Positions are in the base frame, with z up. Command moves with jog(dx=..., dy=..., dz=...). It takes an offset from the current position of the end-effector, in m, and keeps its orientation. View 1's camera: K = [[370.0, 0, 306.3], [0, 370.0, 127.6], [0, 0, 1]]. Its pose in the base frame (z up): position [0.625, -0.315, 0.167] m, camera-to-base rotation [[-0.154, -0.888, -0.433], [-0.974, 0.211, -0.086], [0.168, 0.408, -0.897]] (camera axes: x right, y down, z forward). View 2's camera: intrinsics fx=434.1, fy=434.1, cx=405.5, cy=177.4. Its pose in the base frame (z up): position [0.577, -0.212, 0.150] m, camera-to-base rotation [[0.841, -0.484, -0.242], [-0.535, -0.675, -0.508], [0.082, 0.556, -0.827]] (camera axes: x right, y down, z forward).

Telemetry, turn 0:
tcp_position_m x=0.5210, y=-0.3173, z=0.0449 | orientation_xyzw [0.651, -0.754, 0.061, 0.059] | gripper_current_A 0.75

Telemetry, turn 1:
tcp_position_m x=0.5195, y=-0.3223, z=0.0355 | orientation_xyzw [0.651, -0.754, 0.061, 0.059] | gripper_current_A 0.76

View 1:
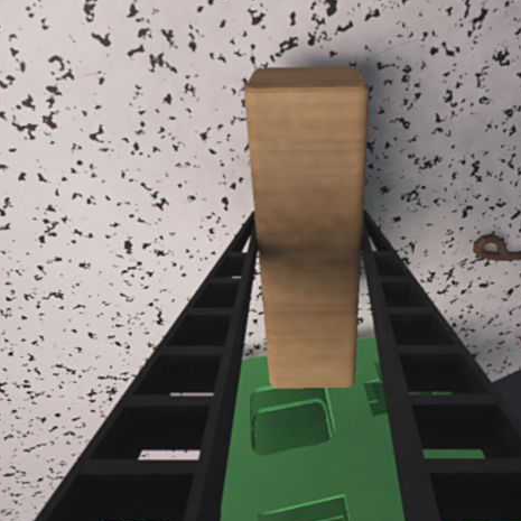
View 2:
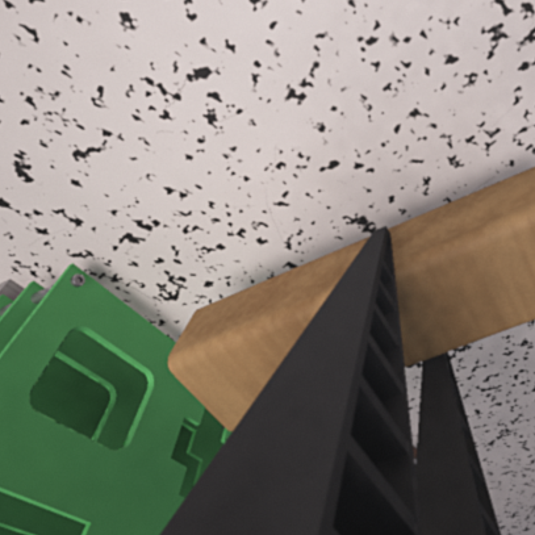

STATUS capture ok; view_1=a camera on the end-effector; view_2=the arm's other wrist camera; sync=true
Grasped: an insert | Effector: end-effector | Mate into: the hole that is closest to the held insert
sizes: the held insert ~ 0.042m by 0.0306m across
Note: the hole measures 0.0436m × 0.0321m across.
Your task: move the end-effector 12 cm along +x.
jog(dx=0.1200, dy=0.0000, dz=0.0000)
